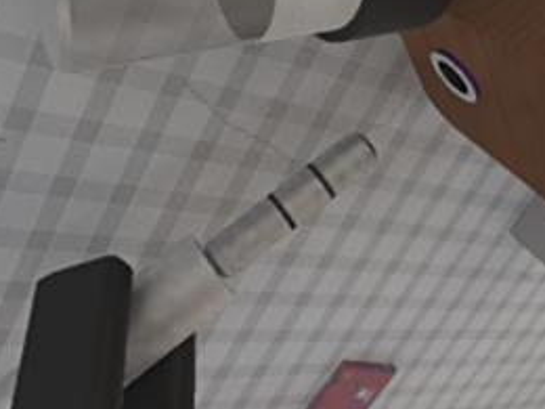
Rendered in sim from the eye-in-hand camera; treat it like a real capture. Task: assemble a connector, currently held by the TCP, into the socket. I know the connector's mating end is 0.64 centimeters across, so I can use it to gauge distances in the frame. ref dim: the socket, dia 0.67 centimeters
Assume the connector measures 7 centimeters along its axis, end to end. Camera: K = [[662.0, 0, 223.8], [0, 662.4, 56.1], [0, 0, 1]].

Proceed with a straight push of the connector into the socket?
Not yet. Swing the connector's tail end 4° to the far side, pivoting on its leading end. Then guide it straight in.
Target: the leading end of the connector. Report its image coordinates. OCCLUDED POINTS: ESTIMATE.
(367, 144)
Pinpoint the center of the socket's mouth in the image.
(453, 77)
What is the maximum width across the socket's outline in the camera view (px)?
44 px
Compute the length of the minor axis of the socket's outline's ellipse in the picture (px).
13 px
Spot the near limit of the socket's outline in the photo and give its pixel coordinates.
(458, 73)
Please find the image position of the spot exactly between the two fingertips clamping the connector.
(120, 296)
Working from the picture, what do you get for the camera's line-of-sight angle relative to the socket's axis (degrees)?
73°
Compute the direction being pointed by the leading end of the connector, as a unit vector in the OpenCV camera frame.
[0.80, -0.58, 0.13]
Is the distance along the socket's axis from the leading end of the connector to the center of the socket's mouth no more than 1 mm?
no
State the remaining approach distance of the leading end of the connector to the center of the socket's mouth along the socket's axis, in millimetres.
17 mm
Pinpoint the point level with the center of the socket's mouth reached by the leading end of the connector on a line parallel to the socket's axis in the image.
(453, 77)
